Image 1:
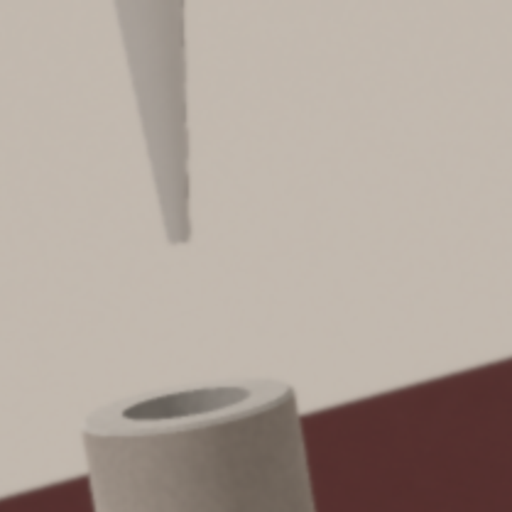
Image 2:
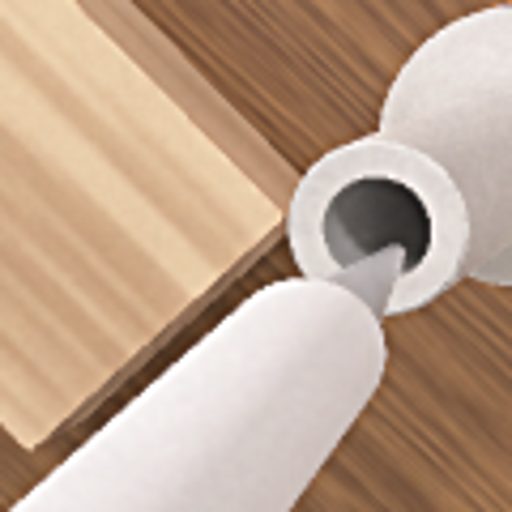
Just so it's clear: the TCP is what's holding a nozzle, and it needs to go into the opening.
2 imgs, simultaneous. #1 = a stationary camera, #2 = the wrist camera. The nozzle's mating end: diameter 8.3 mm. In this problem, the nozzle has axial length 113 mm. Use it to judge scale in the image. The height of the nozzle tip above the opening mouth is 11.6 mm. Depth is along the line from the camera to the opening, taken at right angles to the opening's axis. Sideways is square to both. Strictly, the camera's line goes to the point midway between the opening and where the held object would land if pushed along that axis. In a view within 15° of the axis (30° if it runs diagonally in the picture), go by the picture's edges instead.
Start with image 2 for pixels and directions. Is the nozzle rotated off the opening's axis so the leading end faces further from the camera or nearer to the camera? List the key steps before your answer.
If it were straight, the nozzle would be seen about 21° from end-on
It's seen about 15° from end-on
Its back end leans 21 - 15 = 6° nearer to the camera, so its leading end points further from the camera
So: Further
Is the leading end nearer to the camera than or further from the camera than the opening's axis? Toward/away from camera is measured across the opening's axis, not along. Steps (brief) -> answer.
Image 2: leading end at x=395, y=253, opening at x=377, y=229
Image 1: leading end at x=179, y=242, opening at x=186, y=403
Let g be the gap along the axis, d the offset away from image 2's camera, and s the offset downward in image 2
s ≈ 2.7 mm
In image 2 it looks -0.2 mm out along the axis: 0.37 g + 0.93 d - 0.02 s = -0.2
In image 1 it looks 12.3 mm out along the axis: 0.98 g - 0.18 d + 0.04 s = 12.3
Solving: g = 11.6 mm, d = -4.8 mm
So: Nearer
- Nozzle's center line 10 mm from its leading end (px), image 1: x=162, y=112
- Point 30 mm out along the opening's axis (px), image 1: x=118, y=13
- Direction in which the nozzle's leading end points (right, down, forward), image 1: [0.12, 0.98, 0.16]
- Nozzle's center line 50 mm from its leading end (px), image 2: x=251, y=413
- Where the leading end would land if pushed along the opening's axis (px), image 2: x=435, y=228
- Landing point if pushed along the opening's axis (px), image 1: x=204, y=387
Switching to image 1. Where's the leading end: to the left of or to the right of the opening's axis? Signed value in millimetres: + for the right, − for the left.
1.6
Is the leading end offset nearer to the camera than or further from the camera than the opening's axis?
Further
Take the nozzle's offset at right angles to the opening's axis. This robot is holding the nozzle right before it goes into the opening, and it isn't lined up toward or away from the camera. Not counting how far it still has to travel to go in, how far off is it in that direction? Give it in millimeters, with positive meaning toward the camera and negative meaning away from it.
-5.2 mm
